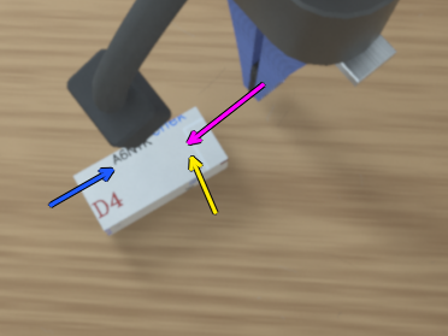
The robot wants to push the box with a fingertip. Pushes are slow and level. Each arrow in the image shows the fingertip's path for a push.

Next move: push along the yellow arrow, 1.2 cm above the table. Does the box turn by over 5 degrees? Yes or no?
Yes
